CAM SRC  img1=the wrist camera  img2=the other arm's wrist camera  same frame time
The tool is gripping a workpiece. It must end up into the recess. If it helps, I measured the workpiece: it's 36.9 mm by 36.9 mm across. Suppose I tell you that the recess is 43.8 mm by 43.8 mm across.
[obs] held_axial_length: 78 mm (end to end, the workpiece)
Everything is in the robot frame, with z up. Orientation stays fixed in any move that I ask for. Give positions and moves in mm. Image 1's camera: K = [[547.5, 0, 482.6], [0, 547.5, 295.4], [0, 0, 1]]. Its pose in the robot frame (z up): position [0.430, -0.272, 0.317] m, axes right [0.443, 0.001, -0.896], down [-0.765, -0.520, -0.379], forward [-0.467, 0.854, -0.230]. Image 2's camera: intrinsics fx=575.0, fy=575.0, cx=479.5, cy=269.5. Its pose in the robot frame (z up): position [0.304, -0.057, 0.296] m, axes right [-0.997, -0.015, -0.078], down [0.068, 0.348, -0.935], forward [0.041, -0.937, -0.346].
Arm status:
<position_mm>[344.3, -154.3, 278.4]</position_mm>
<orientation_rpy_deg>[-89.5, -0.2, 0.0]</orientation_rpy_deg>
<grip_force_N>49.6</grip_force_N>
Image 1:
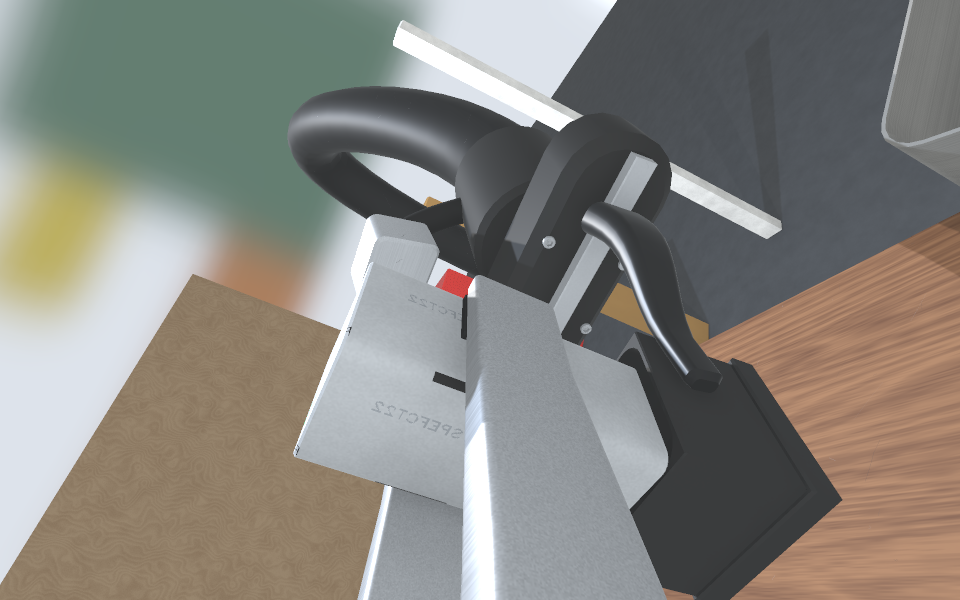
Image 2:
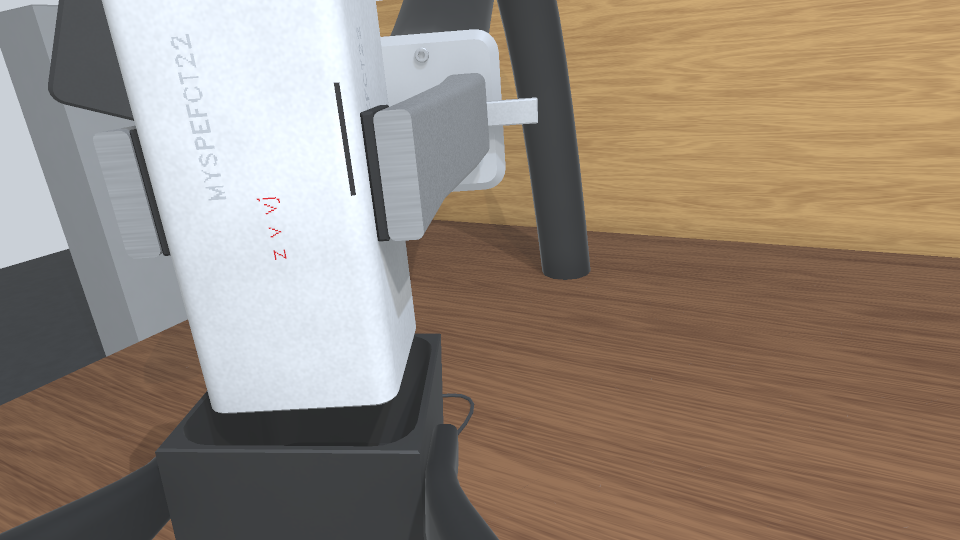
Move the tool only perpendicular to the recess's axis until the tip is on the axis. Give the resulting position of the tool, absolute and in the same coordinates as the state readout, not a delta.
[343.7, -149.4, 278.4]
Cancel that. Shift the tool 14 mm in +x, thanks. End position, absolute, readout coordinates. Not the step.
[358.3, -154.3, 278.4]
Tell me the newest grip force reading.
49.6 N
